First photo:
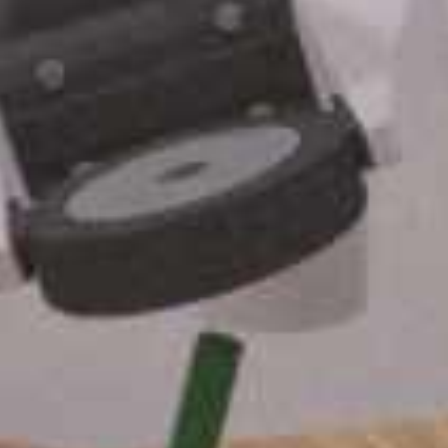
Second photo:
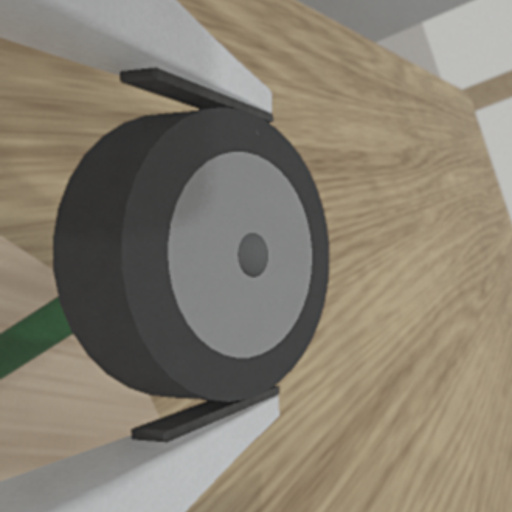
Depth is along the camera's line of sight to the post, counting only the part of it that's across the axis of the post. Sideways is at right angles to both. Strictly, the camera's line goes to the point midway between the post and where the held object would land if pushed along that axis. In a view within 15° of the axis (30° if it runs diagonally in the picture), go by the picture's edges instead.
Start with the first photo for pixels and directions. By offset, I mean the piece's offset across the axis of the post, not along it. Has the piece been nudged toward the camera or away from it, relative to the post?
Away from it

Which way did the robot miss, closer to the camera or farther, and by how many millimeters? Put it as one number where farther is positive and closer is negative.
+2 mm

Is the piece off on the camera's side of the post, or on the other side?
the other side

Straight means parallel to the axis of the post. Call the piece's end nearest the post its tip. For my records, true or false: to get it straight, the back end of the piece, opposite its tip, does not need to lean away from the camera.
True

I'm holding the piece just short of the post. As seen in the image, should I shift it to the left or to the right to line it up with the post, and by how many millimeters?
To the right, 6 mm

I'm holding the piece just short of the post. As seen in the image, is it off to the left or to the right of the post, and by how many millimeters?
To the left, 6 mm

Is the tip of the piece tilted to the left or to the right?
The tip is tilted to the right.
